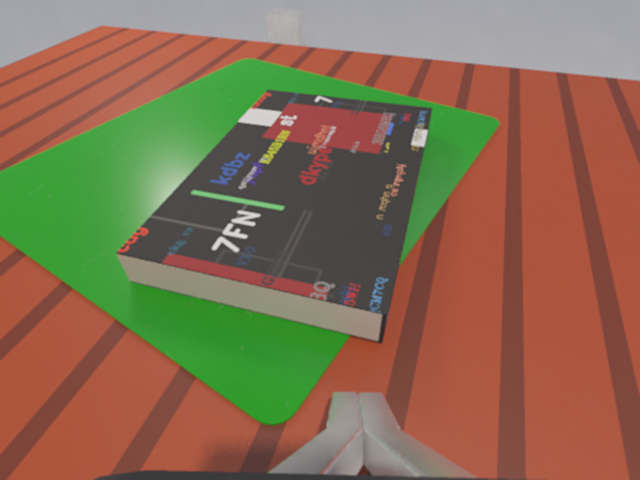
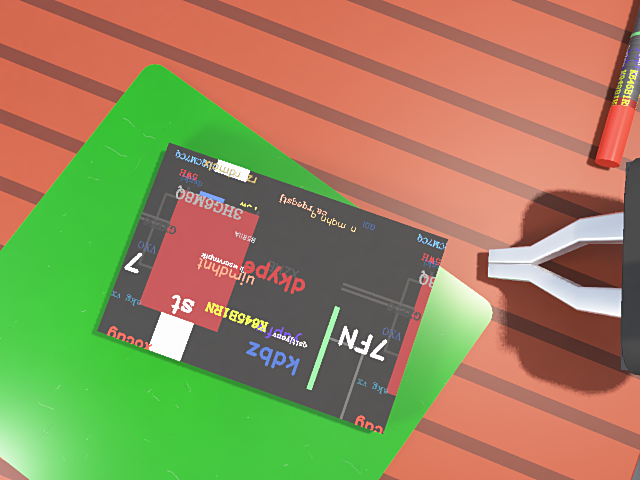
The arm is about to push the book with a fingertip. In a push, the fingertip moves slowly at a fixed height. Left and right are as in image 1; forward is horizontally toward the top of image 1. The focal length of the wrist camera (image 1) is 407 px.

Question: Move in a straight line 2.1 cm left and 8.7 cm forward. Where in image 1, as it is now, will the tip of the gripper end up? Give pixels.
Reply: [308, 249]

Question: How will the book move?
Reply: It slides along with almost no turn.
